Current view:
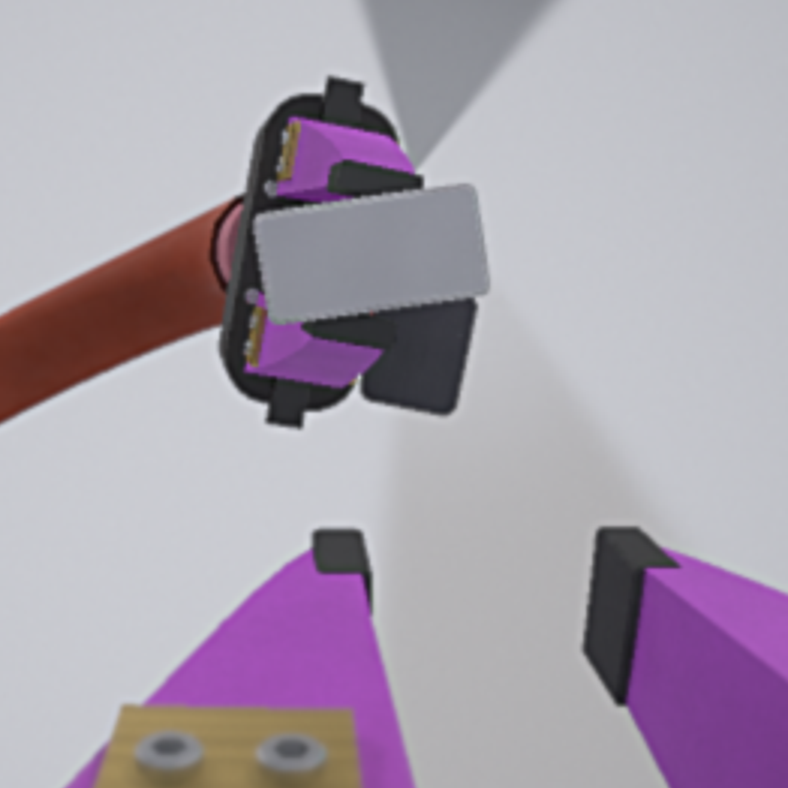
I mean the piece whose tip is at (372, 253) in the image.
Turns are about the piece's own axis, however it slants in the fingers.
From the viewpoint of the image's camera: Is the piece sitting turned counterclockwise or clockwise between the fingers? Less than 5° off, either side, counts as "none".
Counterclockwise
